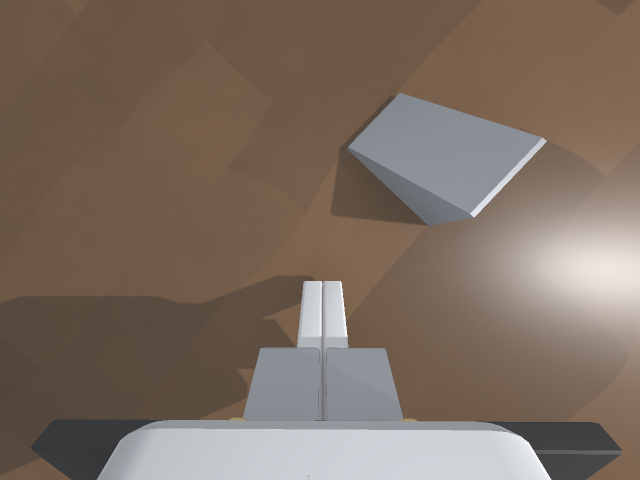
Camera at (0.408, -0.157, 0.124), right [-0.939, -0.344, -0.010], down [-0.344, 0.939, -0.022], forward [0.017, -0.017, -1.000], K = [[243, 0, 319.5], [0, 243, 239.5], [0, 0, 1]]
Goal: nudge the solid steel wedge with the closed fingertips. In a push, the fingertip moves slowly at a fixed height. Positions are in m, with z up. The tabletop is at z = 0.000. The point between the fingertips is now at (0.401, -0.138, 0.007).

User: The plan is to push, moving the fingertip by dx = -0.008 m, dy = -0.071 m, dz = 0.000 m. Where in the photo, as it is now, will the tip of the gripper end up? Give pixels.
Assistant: (388, 153)

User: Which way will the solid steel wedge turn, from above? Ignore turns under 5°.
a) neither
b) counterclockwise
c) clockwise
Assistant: c
